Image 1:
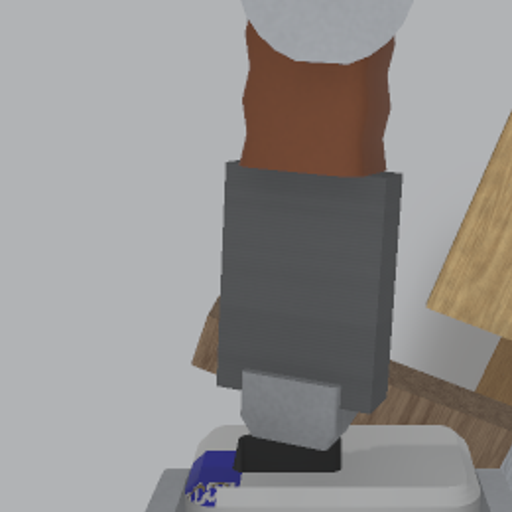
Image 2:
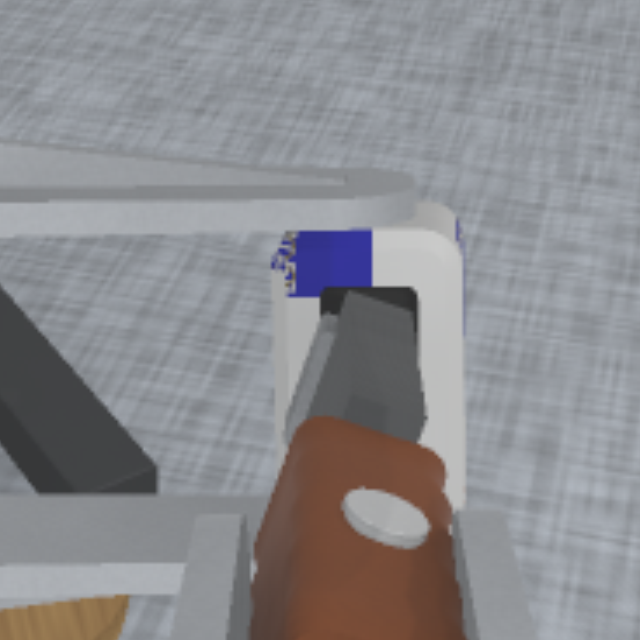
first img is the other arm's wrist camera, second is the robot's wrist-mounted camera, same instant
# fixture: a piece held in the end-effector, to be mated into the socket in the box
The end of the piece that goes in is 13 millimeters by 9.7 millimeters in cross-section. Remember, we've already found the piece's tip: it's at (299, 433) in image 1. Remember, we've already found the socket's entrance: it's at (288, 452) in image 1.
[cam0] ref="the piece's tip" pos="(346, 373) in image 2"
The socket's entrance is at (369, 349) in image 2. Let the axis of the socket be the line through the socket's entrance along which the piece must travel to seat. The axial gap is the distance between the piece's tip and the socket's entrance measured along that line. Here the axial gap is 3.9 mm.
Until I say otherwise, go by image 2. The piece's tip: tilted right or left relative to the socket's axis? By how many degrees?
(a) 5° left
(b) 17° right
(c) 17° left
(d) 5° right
a
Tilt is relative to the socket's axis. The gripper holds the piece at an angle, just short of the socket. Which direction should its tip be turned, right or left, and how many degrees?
Right, 5 degrees
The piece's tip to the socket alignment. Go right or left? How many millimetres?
Right, 1.8 mm
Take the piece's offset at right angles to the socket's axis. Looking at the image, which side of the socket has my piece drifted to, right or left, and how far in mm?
Left, 1.8 mm
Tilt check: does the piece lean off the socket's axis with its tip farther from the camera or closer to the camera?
Closer
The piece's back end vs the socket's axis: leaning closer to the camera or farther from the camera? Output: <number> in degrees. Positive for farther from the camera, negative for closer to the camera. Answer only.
2
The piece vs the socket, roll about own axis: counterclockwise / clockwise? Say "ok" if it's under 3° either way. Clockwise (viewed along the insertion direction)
Clockwise
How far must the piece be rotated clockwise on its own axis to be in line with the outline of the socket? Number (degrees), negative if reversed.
-20
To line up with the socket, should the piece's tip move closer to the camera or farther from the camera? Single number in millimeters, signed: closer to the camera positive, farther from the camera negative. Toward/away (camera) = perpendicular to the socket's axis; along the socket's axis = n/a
2.0
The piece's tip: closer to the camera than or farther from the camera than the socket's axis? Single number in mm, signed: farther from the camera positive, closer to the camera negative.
2.0
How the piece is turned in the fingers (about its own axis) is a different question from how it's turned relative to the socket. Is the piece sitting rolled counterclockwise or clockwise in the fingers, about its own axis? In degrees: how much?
Clockwise, 20°
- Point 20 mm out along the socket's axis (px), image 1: (287, 308)
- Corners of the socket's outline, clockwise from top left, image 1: (241, 435), (339, 435), (339, 471), (233, 471)
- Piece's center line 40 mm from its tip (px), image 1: (316, 121)
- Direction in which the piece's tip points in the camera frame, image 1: [-0.06, 0.99, 0.16]
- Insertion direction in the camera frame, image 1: [0.00, 0.97, 0.24]
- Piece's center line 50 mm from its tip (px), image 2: (351, 601)
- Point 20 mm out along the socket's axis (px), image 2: (356, 407)
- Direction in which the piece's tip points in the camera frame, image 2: [0.00, -0.20, 0.98]
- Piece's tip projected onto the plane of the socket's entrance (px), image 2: (349, 362)
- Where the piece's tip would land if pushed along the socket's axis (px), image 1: (299, 460)
